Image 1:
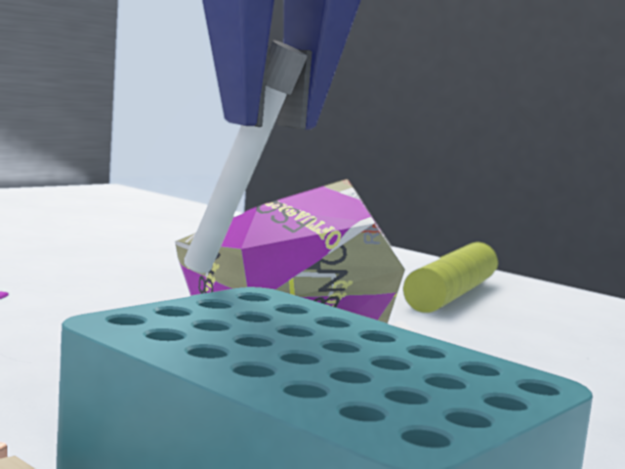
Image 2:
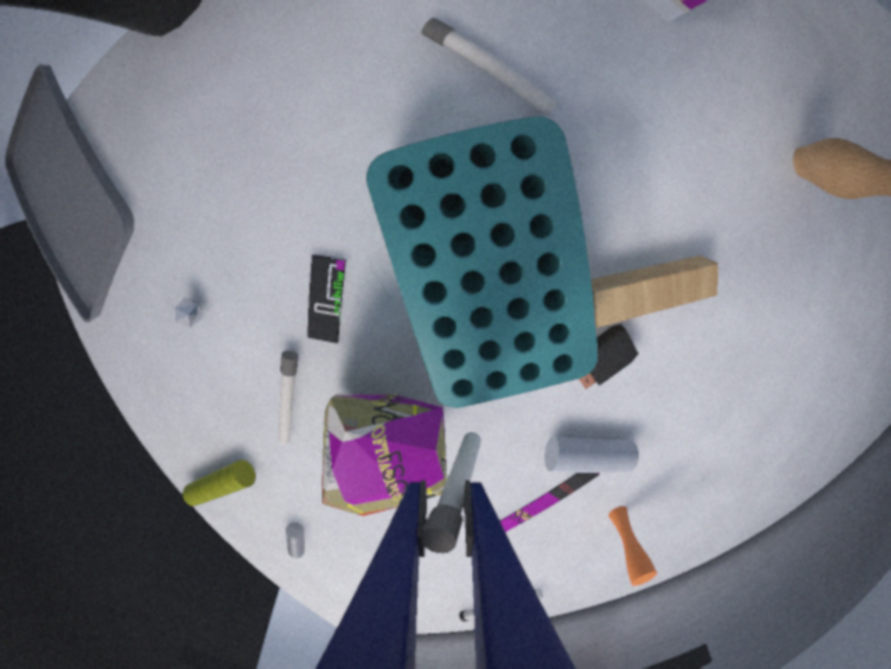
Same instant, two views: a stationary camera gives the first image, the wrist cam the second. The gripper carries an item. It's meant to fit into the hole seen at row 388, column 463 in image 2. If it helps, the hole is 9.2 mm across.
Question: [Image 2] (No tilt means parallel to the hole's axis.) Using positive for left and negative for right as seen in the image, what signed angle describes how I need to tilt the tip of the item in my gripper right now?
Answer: 10°
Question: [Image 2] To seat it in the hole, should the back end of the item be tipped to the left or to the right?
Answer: right
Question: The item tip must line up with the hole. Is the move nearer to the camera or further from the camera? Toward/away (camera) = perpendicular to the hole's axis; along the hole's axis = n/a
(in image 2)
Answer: nearer
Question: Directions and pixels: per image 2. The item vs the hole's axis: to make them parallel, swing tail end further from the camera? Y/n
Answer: yes
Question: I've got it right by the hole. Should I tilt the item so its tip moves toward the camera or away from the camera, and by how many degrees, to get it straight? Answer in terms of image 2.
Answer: Tip toward the camera, 18°
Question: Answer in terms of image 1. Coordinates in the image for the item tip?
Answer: x=196, y=266
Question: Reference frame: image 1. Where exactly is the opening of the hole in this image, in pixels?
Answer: x=253, y=296
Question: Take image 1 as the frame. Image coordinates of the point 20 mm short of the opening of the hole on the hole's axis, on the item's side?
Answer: x=258, y=228
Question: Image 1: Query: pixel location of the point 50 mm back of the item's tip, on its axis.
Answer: x=259, y=119
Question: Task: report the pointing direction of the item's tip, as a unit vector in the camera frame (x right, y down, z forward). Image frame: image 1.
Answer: [-0.40, 0.87, 0.28]
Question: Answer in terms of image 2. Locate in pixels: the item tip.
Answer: x=472, y=439
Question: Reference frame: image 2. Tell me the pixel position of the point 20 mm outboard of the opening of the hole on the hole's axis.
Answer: x=465, y=417
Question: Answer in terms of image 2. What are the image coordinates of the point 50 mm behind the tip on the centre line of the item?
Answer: x=452, y=499
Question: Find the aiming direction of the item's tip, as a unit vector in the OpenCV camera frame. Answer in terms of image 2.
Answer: [0.20, -0.14, 0.97]
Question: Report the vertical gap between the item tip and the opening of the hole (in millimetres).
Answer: 3.0 mm
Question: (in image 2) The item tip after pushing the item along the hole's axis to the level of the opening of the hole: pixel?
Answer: x=472, y=435
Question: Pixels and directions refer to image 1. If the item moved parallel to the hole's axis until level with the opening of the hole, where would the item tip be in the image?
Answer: x=195, y=276
